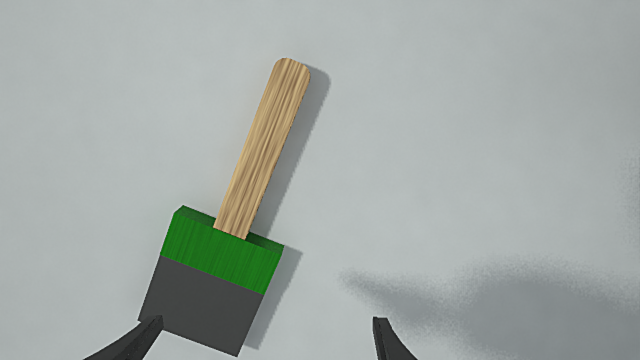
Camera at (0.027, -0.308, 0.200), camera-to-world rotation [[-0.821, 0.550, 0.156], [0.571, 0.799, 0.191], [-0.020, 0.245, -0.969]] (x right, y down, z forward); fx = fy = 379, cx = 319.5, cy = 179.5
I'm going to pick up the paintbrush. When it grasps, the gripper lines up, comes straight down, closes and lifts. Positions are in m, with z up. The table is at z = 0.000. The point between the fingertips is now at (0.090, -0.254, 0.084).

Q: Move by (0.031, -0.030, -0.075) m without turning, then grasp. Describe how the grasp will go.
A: It's held firmly, and lifts cleanly.
